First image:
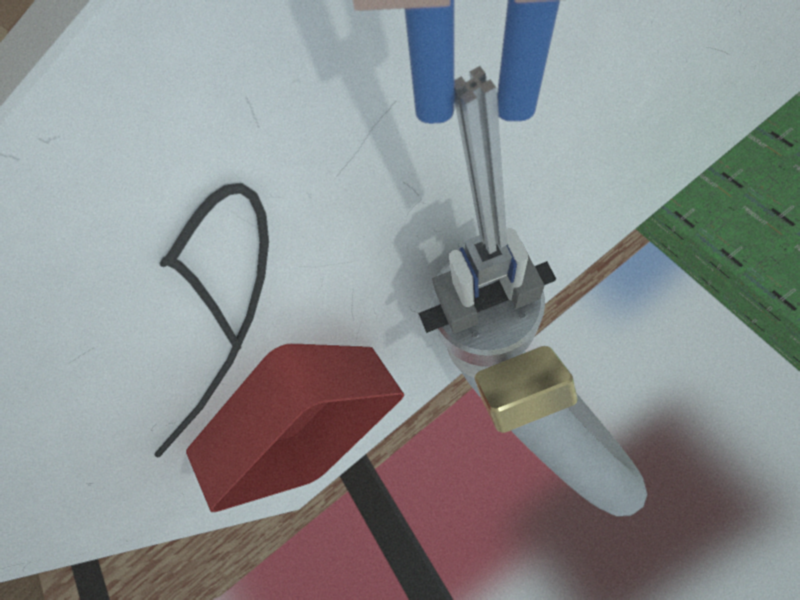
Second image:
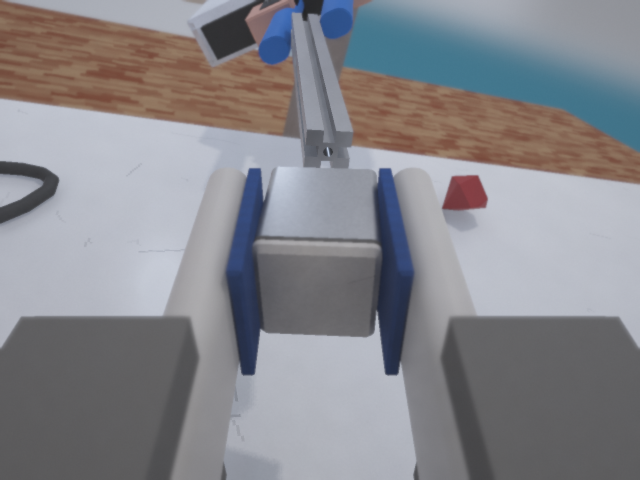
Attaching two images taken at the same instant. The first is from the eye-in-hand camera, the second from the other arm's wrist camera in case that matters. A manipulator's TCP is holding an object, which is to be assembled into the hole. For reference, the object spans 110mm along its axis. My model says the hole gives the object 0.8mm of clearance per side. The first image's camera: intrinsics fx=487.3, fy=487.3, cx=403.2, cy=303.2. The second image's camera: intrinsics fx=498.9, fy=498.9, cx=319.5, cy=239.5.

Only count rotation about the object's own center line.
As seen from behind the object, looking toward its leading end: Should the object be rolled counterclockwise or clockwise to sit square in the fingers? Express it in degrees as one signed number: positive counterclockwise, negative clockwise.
-28
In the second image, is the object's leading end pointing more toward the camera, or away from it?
toward
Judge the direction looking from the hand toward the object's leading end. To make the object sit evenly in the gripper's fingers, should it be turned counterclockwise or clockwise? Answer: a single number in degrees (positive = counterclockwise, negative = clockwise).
-28
